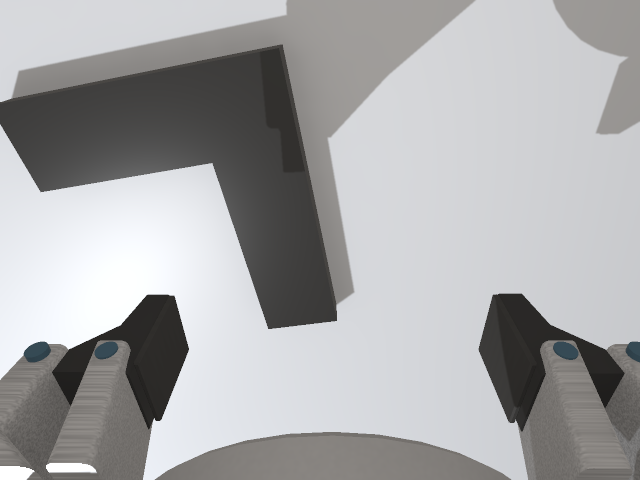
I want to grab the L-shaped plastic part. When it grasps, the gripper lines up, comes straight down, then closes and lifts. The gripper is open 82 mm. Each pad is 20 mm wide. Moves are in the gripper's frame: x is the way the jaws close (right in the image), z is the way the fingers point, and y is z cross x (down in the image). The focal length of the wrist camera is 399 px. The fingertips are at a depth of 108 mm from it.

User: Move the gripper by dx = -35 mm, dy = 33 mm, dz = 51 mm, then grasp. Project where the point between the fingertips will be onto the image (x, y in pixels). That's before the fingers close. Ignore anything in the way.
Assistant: (249, 296)

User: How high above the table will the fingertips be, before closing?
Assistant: 4 mm

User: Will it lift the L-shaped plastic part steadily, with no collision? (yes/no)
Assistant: yes

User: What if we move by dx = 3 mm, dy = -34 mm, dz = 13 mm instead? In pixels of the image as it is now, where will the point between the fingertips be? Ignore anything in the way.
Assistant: (342, 187)

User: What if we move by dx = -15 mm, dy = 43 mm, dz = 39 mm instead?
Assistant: (295, 334)
